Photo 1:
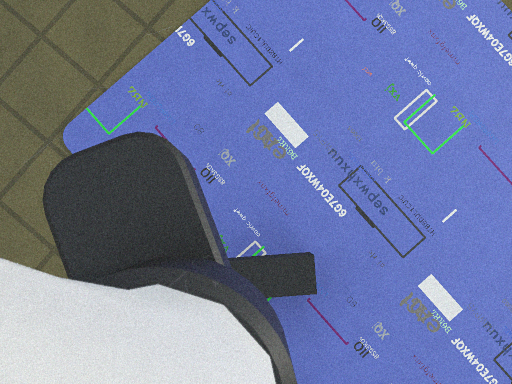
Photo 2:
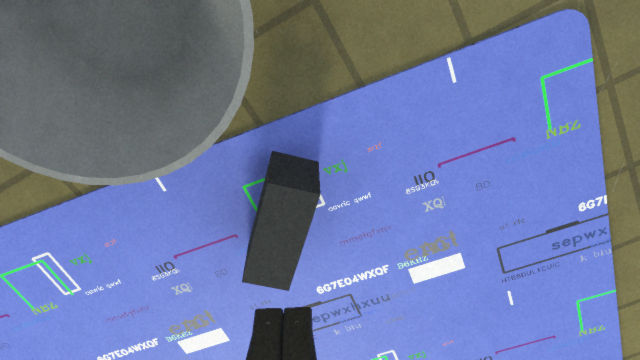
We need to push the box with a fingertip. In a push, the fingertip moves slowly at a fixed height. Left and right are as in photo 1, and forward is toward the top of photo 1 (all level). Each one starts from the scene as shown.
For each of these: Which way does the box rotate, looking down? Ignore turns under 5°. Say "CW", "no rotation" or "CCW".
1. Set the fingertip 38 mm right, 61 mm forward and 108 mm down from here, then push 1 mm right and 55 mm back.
CW
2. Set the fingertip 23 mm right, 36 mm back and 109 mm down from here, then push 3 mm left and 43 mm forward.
CW
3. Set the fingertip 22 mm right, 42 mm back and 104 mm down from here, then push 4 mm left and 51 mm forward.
CW
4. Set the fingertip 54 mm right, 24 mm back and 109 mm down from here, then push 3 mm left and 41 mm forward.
CCW
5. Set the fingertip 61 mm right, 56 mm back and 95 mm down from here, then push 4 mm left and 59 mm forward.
CCW
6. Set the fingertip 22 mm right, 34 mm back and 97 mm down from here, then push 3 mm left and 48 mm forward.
CW
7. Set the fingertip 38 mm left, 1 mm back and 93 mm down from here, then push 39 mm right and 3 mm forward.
no rotation
